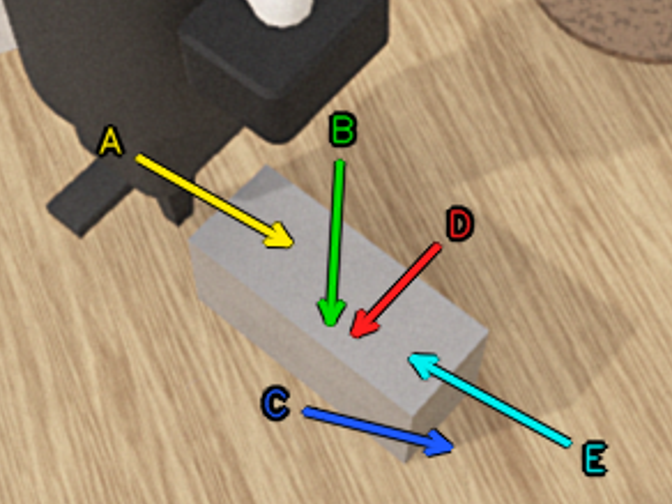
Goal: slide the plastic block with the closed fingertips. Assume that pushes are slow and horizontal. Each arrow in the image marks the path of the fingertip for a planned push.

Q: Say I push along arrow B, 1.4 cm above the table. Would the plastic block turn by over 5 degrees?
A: Yes
